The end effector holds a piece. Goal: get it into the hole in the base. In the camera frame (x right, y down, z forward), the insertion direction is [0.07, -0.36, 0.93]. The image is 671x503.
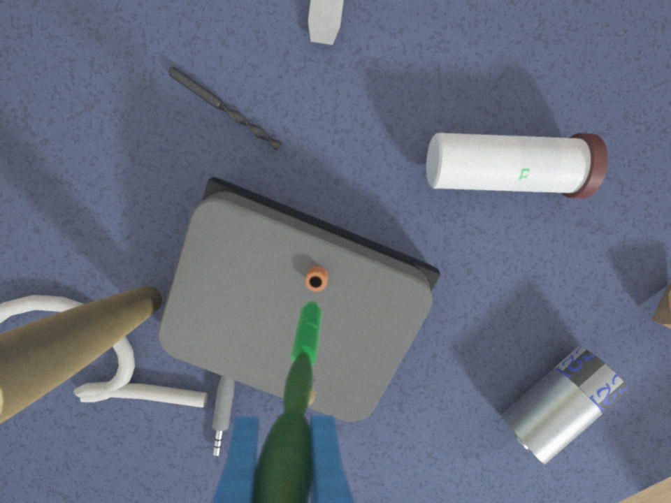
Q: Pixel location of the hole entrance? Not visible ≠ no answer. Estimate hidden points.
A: [315, 282]
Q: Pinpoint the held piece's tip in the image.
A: [312, 306]
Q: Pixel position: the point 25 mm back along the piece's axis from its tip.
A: [304, 349]
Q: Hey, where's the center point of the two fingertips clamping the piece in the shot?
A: [284, 425]
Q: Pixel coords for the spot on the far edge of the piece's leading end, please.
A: [310, 311]
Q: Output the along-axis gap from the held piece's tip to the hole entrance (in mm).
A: 20.3
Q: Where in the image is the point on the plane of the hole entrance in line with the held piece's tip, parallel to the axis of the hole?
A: [319, 280]
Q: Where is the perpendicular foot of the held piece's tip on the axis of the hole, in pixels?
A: [308, 307]
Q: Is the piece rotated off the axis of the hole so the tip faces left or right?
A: Left
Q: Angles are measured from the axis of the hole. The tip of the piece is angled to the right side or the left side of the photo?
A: It is angled to the left side.
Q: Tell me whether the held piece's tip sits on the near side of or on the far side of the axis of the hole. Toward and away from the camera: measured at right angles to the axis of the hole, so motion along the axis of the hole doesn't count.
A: Near side
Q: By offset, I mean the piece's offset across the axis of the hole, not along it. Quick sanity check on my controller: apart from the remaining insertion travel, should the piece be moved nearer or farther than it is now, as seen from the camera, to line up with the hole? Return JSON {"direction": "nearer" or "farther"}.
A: {"direction": "farther"}
